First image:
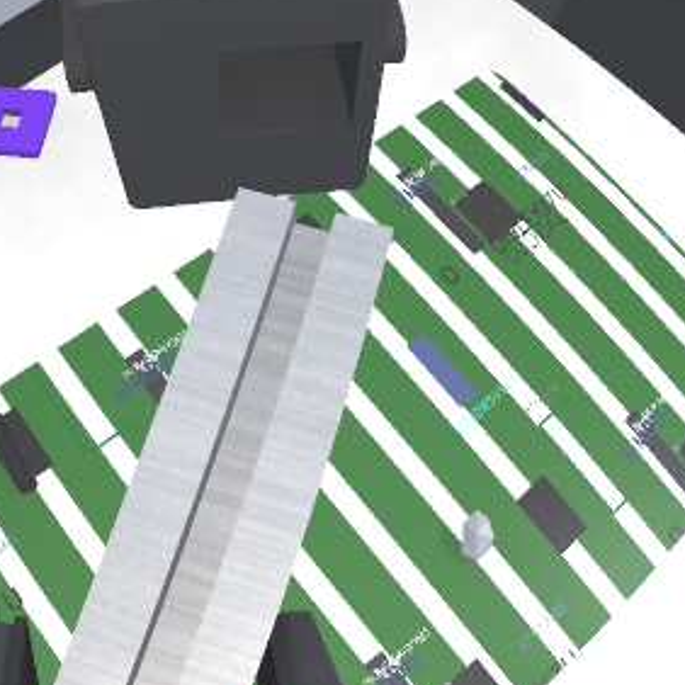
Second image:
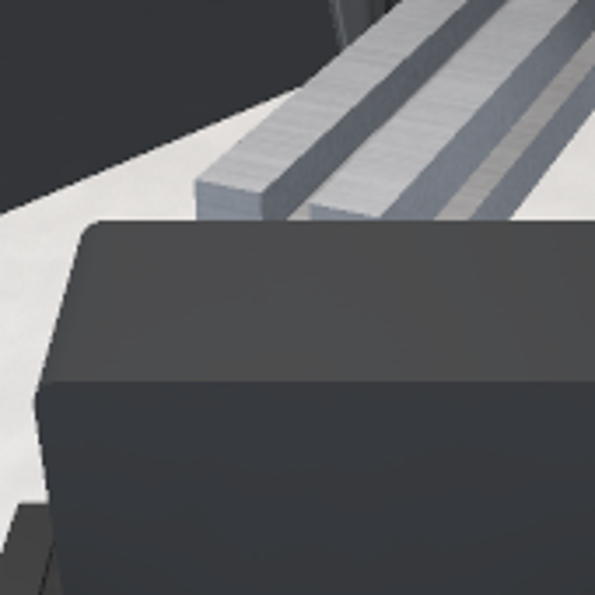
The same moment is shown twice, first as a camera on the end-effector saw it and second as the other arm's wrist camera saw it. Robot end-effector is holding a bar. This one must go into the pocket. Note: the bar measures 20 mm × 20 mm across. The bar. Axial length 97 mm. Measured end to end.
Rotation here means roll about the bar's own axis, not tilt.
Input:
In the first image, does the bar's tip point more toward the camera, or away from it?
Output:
Away
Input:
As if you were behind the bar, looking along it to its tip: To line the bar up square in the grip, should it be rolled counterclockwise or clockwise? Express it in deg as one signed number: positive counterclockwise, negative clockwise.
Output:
-10
